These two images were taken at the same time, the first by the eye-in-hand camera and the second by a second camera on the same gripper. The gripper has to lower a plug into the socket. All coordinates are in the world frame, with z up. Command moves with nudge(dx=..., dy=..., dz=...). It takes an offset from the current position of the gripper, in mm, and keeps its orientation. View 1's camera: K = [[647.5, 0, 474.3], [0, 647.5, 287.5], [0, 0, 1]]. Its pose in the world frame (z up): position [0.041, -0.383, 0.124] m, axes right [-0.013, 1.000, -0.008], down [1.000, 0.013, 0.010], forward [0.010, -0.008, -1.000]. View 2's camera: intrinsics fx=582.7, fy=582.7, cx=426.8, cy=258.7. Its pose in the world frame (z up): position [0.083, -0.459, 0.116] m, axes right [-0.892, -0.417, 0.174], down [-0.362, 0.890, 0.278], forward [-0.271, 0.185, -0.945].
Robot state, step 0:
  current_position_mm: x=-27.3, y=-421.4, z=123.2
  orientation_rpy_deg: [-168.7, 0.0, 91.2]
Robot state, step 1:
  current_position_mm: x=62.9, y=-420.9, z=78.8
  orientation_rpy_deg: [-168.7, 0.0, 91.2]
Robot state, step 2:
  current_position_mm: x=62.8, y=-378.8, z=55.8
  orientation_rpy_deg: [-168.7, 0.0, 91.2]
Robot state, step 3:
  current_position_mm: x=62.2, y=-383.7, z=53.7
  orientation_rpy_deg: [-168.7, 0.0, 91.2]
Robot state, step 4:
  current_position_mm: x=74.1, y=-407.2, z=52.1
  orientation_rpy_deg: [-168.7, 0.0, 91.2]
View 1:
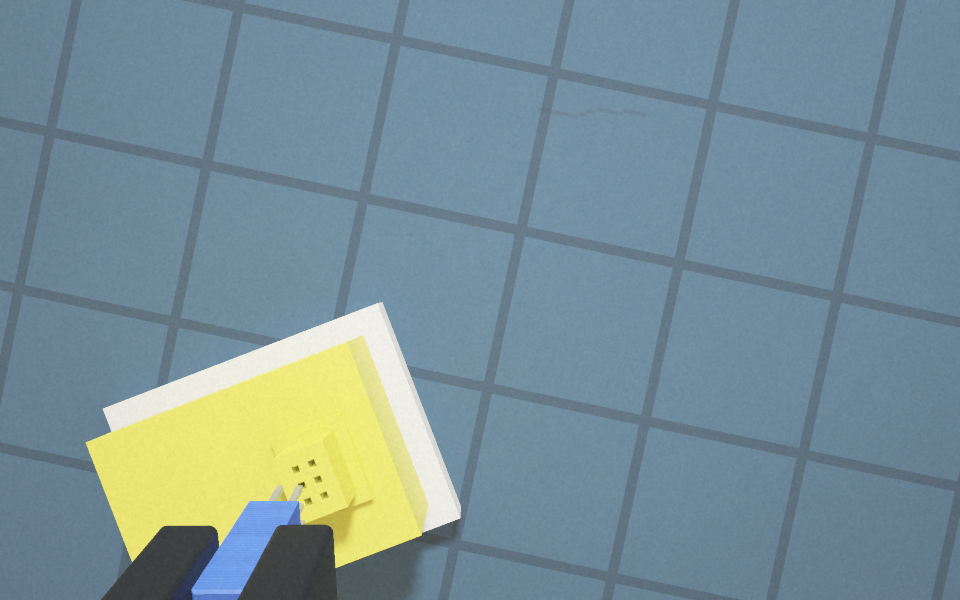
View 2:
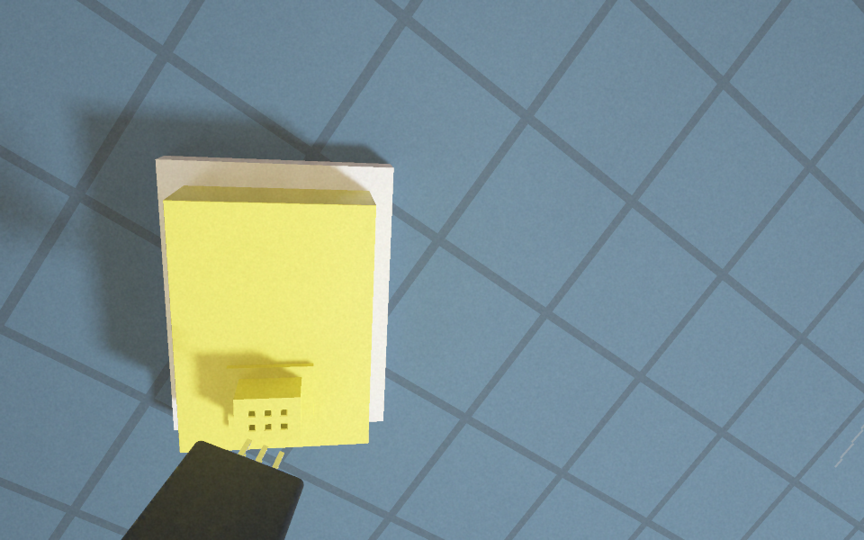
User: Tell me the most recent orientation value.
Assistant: [-168.7, 0.0, 91.2]

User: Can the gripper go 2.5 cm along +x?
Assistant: nudge(dx=25.0, dy=0.0, dz=0.0)
